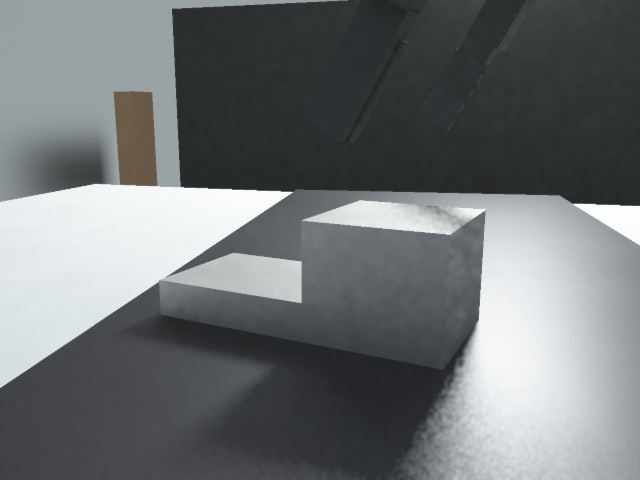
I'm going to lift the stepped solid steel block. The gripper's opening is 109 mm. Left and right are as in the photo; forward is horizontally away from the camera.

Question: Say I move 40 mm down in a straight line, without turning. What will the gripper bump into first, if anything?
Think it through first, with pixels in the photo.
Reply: Path of the gripper's tip: [392, 124] to [390, 221]
Height above the table: 68 mm to 28 mm
After 24 mm, a finger hits the stepped solid steel block at [352, 214].
Answer: The stepped solid steel block
